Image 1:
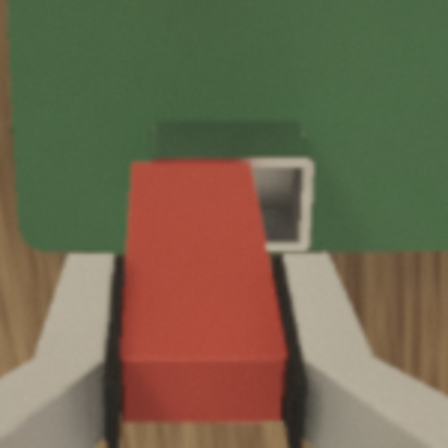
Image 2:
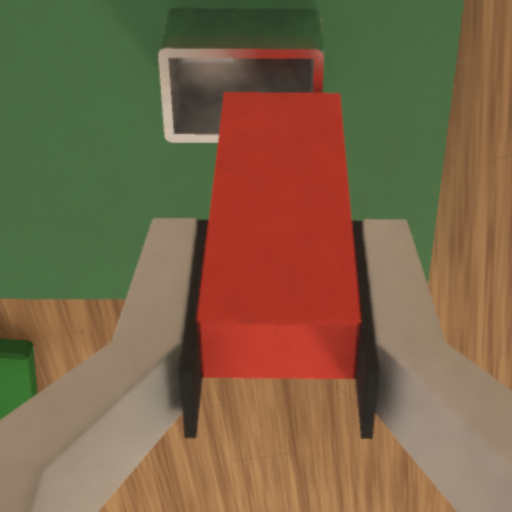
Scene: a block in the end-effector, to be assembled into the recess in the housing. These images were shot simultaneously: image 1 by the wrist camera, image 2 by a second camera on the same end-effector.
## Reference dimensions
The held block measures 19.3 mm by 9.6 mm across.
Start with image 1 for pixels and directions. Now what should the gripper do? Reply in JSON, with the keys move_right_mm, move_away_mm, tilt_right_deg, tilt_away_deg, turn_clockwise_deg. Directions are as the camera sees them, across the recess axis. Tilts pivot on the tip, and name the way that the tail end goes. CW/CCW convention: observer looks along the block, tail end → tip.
{"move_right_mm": 6.4, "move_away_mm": 4.1, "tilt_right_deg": 0, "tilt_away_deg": 0, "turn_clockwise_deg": 0}
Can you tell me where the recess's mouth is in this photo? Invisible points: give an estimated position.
[231, 206]
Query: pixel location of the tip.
[191, 187]
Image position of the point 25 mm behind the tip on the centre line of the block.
[195, 258]
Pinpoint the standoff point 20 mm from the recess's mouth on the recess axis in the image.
[237, 263]
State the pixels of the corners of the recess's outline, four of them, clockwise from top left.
[159, 167], [303, 167], [299, 242], [160, 243]
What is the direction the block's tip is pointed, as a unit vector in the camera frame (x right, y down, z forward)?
[-0.04, -0.33, 0.94]
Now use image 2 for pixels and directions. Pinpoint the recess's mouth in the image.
[242, 97]
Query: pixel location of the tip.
[281, 117]
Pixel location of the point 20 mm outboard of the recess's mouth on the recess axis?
[237, 157]
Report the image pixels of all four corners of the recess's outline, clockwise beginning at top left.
[168, 57], [314, 58], [311, 135], [173, 134]
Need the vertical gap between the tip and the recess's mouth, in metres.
0.0002
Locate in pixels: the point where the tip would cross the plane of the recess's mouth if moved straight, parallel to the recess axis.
[281, 116]
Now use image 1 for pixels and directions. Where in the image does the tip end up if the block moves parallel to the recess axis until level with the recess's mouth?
[191, 187]
